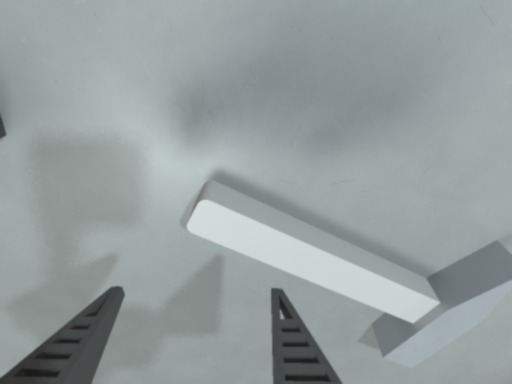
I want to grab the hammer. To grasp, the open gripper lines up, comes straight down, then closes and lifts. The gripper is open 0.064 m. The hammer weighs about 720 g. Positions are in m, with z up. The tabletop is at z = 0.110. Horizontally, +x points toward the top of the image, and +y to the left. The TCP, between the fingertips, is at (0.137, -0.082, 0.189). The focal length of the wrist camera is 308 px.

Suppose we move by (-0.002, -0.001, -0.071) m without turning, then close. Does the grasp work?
No.
